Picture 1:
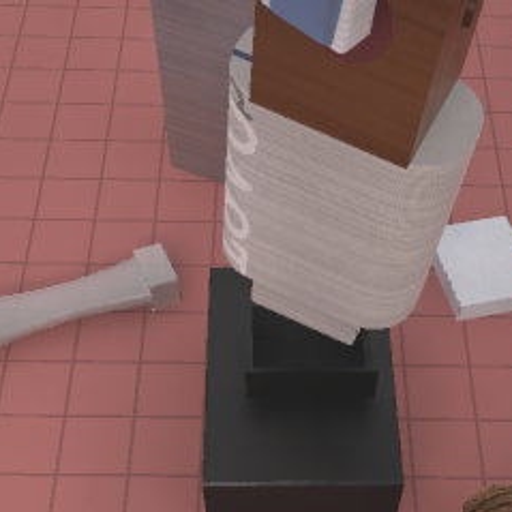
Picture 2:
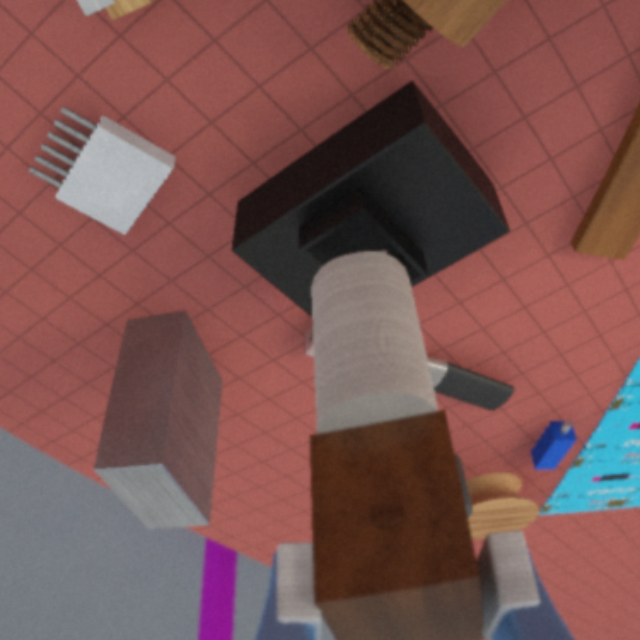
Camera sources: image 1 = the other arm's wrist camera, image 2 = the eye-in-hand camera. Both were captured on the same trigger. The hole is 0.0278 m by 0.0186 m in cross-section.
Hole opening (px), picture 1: (310, 335)
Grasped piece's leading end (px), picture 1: (314, 300)
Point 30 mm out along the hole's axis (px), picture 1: (316, 238)
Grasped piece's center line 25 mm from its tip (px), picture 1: (331, 220)
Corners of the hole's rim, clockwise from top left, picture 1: (251, 305), (367, 305), (372, 367), (251, 367)
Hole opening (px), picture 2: (365, 262)
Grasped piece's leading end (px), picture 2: (365, 292)
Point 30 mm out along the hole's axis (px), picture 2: (373, 347)
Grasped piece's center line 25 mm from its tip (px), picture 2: (374, 359)
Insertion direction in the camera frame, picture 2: [0.00, -0.68, 0.73]
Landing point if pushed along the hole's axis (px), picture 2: (362, 262)
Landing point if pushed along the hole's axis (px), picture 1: (313, 334)

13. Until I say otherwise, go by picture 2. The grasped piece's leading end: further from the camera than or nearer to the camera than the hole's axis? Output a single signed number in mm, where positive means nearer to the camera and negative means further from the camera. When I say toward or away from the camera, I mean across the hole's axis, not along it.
0.1

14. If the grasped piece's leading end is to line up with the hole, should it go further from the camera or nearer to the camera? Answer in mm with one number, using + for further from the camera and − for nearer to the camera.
0.1

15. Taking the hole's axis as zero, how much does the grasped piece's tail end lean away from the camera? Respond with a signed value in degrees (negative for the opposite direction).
-7

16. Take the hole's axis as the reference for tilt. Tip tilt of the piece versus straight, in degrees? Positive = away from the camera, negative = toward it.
+7°

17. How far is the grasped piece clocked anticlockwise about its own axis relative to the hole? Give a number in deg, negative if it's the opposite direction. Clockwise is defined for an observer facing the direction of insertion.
-26

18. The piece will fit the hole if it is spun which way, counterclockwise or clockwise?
counterclockwise

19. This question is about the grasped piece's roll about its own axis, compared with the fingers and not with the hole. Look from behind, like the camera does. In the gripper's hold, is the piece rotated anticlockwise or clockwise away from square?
It's rotated anticlockwise by 14 degrees.

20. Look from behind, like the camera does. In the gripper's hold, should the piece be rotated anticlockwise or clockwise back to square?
It should be rotated clockwise by 14 degrees.

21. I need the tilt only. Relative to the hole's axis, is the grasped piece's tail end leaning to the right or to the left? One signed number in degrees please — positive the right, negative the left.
2

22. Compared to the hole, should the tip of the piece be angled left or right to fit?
Right.
